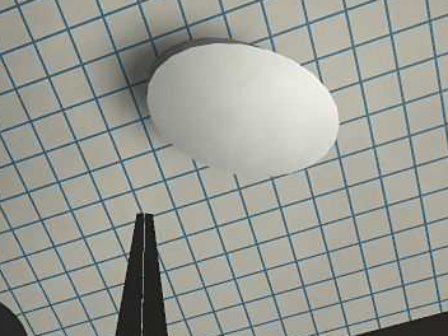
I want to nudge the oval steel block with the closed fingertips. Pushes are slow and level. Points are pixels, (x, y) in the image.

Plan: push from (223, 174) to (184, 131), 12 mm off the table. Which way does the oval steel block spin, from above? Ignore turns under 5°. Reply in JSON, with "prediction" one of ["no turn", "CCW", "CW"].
{"prediction": "CW"}
